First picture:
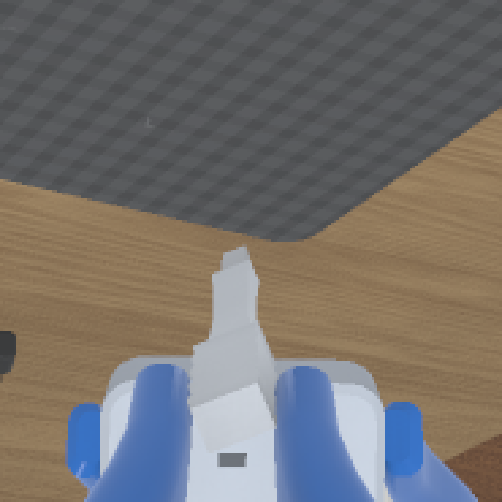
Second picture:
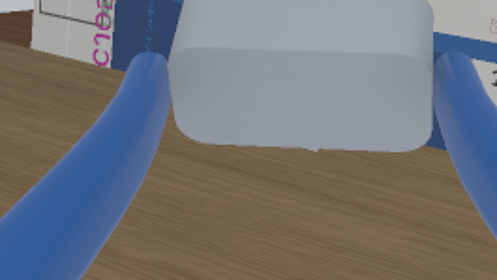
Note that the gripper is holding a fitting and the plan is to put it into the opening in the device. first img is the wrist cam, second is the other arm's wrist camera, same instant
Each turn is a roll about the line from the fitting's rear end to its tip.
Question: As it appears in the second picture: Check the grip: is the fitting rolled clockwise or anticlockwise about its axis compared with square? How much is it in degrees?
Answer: Clockwise, 23 degrees
